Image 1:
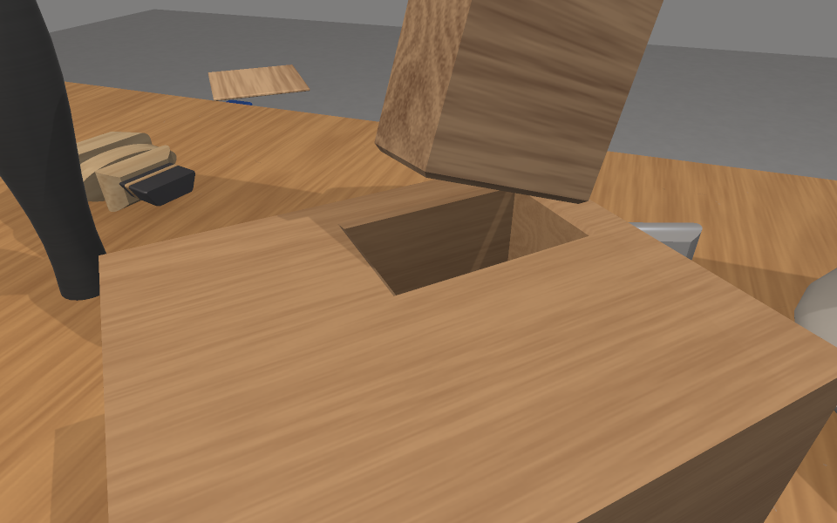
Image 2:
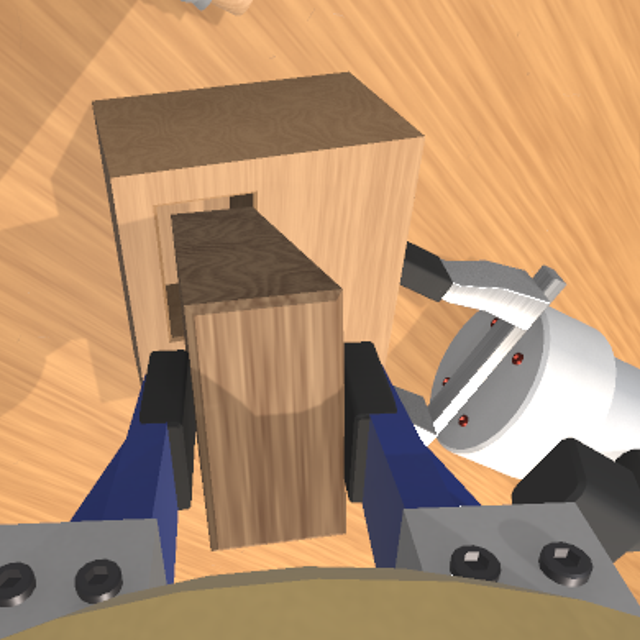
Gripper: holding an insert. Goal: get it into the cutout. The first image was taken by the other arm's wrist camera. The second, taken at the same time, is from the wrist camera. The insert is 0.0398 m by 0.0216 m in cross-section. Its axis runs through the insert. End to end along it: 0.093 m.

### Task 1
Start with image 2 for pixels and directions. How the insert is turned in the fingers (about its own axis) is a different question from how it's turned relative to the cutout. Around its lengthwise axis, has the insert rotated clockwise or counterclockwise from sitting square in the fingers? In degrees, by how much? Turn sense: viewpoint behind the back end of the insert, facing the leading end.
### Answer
2 degrees counterclockwise

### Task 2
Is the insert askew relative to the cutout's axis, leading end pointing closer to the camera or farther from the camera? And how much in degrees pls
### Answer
22 degrees farther

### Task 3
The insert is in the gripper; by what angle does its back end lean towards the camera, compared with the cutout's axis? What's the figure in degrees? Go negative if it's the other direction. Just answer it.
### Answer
+22

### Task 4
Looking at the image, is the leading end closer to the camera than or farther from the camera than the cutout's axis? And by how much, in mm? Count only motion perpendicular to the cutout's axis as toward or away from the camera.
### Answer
3 mm closer

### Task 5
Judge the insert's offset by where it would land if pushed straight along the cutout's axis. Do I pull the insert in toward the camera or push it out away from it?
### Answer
Push it out away from the camera, 3 mm.

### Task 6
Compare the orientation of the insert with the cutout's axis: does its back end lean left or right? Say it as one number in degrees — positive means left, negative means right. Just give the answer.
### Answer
+1
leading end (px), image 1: [481, 178]
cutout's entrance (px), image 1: [465, 228]
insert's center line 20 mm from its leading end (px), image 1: [512, 77]
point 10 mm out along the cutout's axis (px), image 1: [467, 185]
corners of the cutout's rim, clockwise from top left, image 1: [343, 225], [516, 182], [590, 232], [396, 291]
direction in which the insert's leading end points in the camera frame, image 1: [-0.26, 0.92, 0.31]
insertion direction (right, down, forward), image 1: [0.00, 0.83, 0.56]
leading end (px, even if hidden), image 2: [217, 283]
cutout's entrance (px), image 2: [210, 272]
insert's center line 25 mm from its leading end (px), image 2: [226, 307]
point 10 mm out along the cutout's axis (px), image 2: [217, 291]
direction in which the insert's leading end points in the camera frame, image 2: [-0.10, -0.37, 0.93]
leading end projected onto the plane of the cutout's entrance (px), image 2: [209, 262]
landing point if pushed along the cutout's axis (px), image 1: [478, 224]

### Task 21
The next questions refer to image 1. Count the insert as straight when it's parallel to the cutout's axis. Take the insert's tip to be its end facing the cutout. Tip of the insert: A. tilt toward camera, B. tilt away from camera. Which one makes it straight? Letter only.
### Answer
B

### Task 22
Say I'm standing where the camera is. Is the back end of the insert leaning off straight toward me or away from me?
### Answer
Away
